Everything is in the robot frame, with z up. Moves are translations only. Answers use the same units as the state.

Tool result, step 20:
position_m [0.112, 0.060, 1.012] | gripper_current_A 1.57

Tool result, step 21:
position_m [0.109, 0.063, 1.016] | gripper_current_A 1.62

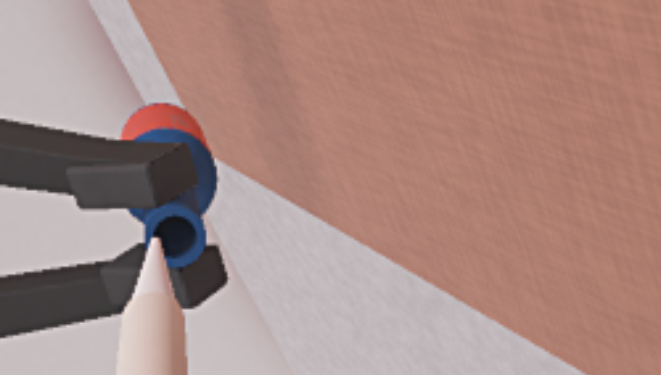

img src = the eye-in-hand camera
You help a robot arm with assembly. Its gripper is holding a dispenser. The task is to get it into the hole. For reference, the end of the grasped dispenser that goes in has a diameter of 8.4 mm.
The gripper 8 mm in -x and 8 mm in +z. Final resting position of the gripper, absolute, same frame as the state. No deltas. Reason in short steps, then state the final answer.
Now at [0.109, 0.063, 1.016]
Move by [-0.008, 0.000, 0.008]
x: 0.109 - 0.008 = 0.101
y: 0.063 + 0.000 = 0.063
z: 1.016 + 0.008 = 1.024
=> [0.101, 0.063, 1.024]

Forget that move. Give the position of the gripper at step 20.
[0.112, 0.060, 1.012]
